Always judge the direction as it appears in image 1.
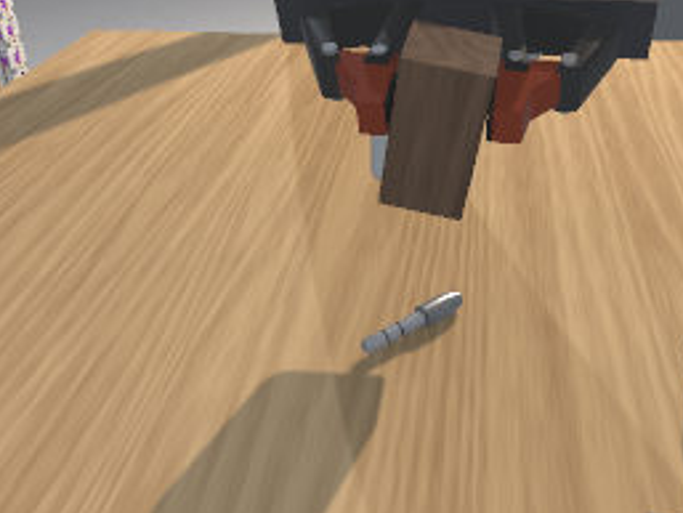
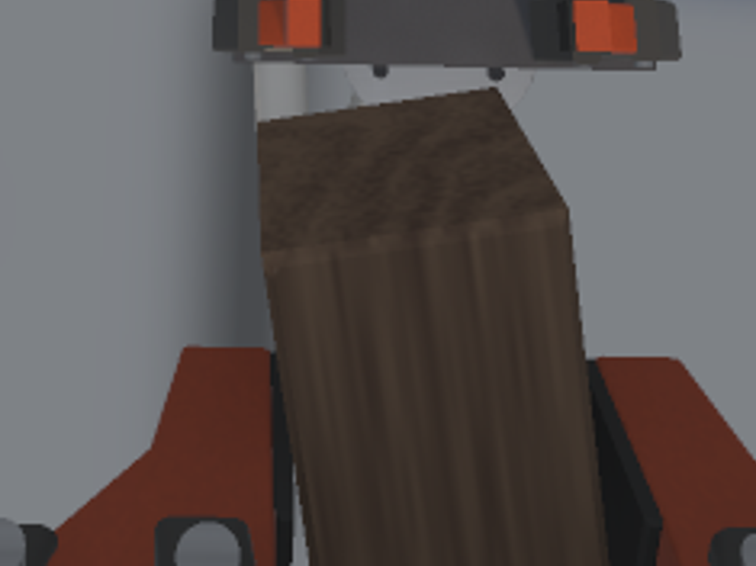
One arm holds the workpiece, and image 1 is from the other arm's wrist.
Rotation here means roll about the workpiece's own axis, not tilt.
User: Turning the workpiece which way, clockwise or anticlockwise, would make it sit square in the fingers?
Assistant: anticlockwise

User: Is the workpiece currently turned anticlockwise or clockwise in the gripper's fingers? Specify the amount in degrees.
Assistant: 10.5° clockwise

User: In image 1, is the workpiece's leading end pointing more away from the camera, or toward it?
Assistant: toward
